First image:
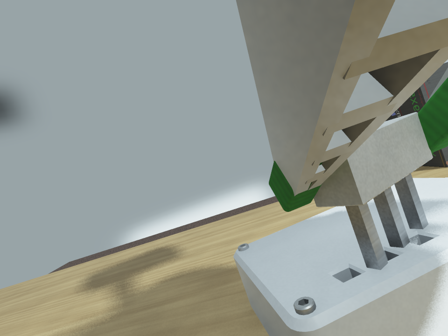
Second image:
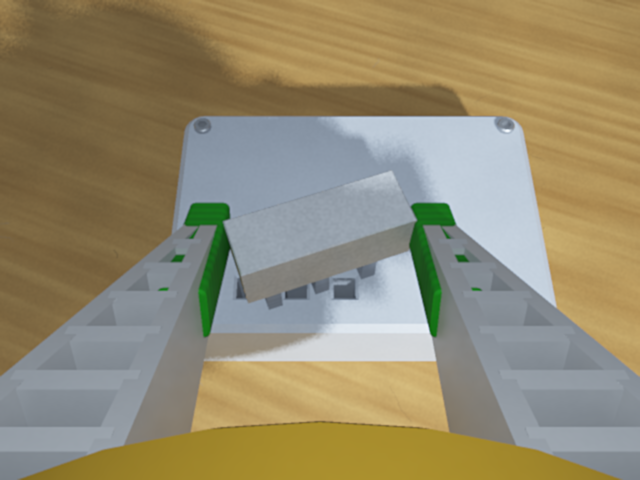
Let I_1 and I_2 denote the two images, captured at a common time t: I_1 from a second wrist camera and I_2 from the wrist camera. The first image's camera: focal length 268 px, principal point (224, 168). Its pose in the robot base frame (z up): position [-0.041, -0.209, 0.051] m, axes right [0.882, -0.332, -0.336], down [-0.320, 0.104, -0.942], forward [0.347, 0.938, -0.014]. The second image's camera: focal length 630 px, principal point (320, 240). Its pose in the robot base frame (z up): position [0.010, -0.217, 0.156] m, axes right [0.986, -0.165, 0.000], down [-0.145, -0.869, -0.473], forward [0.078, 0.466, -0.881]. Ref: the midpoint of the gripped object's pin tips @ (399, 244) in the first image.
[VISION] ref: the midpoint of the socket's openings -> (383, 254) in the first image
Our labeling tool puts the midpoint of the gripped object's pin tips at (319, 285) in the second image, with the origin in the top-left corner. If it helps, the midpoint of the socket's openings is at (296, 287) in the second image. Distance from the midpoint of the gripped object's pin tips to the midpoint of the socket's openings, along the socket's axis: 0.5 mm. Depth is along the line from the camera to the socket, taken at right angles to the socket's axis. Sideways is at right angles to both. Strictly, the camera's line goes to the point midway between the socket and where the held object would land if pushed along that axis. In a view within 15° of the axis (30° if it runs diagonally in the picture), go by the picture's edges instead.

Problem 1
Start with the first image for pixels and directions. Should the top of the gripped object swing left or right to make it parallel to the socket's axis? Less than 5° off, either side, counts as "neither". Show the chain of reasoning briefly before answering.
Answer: Lower end at (399, 244)
20 mm back along its center line: (376, 175)
If it were straight, that would be at (376, 175)
The difference has a component of 0.0 px left
At about 4.15 px/mm, that's 0.0 / 4.15 = 0.0 mm
Its top leans asin(0.0 / 20) = 0° that way
Answer: neither
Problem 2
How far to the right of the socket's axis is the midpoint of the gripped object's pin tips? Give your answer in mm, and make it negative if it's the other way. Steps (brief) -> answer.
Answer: Lower end at (399, 244), socket at (383, 254)
Gap along the axis ≈ 0.5 mm
Pushed straight in, it lands at (400, 245)
Its miss has a component of 19.5 px right
Scale that way ≈ 4.17 px/mm
Offset = 19.5 / 4.17 = 4.7 mm
Answer: +4.7
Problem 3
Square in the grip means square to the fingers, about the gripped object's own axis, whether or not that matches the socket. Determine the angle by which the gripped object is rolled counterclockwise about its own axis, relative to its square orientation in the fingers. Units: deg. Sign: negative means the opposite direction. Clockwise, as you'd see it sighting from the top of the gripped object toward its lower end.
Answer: +20
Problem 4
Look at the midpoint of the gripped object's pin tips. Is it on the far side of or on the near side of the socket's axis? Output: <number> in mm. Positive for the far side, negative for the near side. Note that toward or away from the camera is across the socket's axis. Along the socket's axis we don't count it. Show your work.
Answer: The first image: lower end at (399, 244), socket at (383, 254)
The second image: lower end at (319, 285), socket at (296, 287)
Let g be the gap along the axis, d the offset away from the first image's camera, and s the offset to the right in the first image
s ≈ 4.7 mm
In the first image it looks 1.9 mm out along the axis: 0.9 g + 0.43 d - 0.01 s = 1.9
In the second image it looks 5.9 mm across the axis (right is positive): 0.67 d + 0.74 s = 5.9
Solving: g = 0.4 mm, d = 3.6 mm
Answer: +3.6
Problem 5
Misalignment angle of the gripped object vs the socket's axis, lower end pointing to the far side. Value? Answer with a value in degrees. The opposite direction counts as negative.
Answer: 0
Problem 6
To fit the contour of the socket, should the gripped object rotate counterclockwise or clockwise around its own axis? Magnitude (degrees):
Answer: 20° clockwise
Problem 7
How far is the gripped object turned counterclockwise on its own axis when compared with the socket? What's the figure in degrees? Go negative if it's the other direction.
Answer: +20
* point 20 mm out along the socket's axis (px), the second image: (293, 250)
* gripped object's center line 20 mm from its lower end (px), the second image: (319, 248)
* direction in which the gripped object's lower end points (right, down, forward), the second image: [0.00, 0.47, 0.88]
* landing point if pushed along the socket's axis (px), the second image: (319, 286)
